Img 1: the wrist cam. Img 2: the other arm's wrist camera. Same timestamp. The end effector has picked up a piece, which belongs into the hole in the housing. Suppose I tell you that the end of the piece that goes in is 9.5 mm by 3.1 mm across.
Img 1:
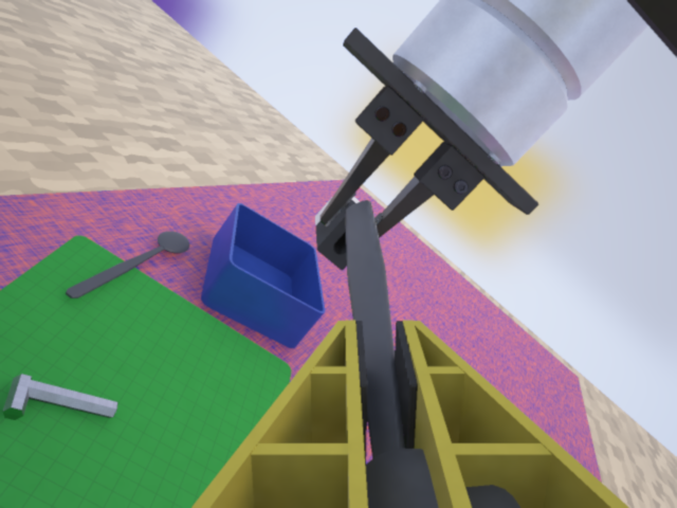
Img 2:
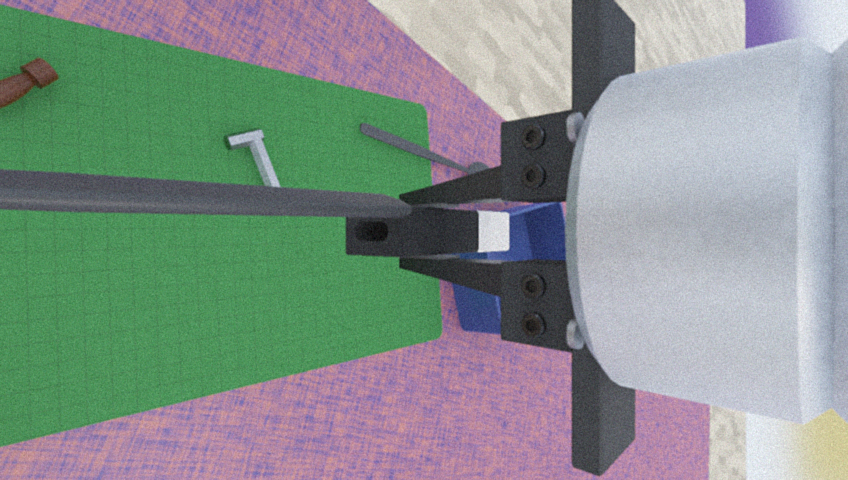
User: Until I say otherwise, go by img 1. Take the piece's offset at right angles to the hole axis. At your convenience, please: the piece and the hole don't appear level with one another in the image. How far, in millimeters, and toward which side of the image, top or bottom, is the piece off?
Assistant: Toward the top, 13.0 mm
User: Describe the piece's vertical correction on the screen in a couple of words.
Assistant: Move it down
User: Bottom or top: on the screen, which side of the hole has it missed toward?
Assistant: top
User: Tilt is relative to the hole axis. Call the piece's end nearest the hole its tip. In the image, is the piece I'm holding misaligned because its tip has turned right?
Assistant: Yes
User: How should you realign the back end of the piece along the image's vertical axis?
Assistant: Tilt it up
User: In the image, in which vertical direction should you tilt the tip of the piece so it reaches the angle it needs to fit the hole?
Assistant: Down
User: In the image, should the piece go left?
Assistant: Yes
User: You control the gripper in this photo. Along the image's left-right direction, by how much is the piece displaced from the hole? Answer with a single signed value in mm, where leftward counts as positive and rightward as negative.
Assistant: -3.8 mm
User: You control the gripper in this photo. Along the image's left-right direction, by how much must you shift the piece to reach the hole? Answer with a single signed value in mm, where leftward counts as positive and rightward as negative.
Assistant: +3.8 mm
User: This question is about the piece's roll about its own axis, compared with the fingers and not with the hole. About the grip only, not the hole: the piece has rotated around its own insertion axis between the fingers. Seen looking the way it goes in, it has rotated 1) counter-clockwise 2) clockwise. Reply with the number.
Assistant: 1
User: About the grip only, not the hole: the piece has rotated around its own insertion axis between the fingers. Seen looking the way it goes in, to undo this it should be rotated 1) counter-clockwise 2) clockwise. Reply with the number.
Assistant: 2
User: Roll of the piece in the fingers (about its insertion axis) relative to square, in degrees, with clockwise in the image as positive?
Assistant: -24°
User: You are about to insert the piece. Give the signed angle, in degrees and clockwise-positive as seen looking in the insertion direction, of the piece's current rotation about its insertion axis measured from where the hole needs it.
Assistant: +24°
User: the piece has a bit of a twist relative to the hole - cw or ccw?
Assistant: cw
